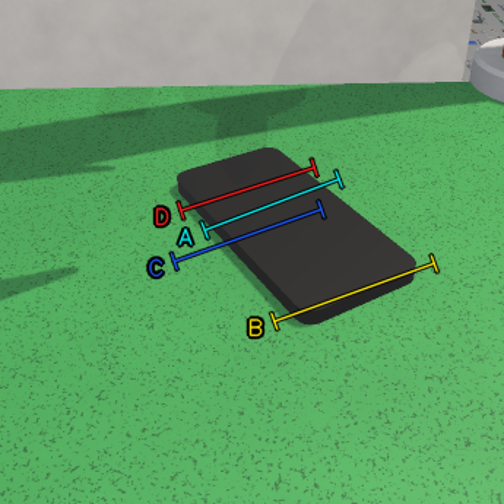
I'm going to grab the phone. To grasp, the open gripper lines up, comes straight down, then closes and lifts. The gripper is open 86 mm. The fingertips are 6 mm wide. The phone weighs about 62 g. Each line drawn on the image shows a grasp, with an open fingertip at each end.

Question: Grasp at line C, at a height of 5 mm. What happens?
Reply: A finger hits the phone on the way in.
